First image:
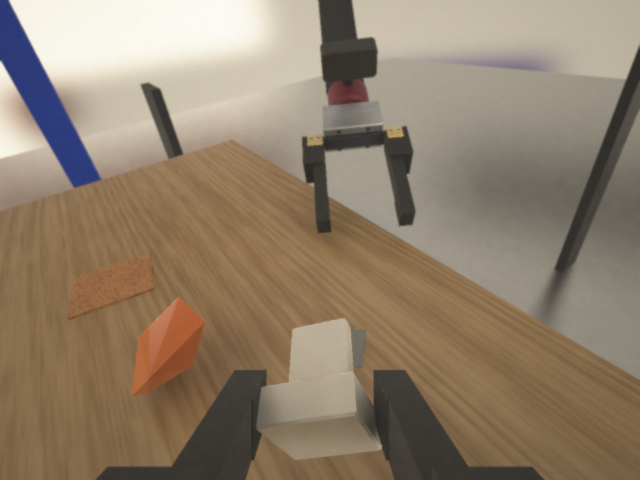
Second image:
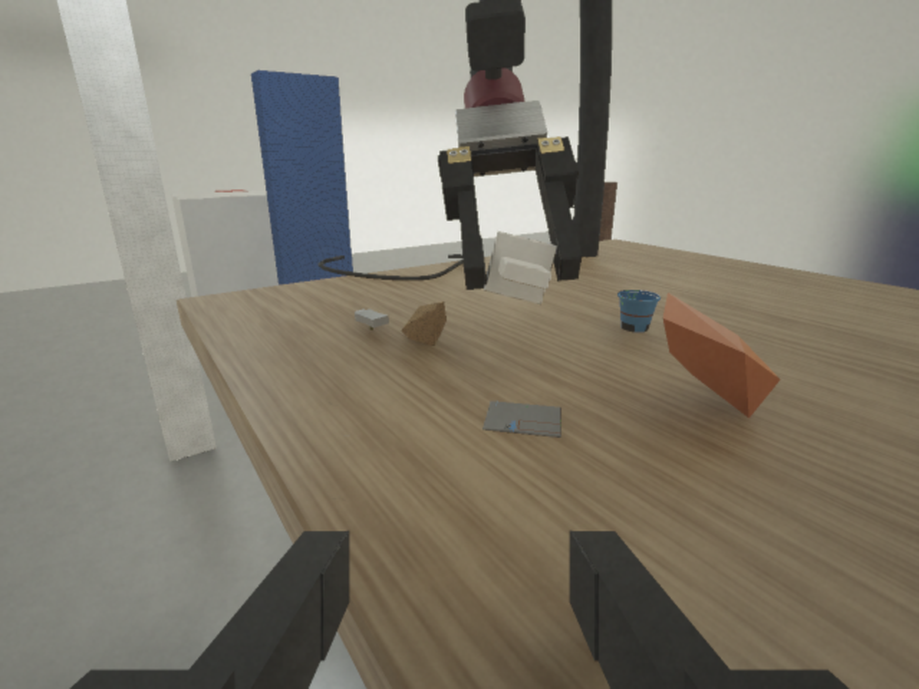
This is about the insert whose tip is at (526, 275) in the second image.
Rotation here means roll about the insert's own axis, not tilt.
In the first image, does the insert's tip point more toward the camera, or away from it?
Away
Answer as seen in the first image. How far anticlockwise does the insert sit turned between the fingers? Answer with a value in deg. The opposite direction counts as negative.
20
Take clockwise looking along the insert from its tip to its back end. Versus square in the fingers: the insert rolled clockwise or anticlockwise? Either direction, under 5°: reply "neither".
Clockwise
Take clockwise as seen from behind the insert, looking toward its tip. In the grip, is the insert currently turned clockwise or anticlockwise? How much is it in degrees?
Anticlockwise, 20°
